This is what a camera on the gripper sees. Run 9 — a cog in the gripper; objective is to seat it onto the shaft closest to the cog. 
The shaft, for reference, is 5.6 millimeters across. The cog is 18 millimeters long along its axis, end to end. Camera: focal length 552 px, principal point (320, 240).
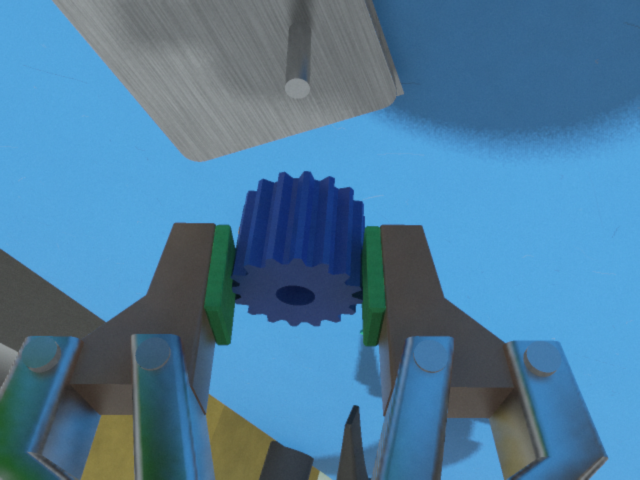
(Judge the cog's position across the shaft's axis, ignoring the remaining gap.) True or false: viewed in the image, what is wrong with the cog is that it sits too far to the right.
True
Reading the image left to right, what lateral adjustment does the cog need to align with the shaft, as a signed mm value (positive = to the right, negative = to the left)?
-2.4 mm
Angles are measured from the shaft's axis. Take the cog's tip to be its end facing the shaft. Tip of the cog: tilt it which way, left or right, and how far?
4° to the left
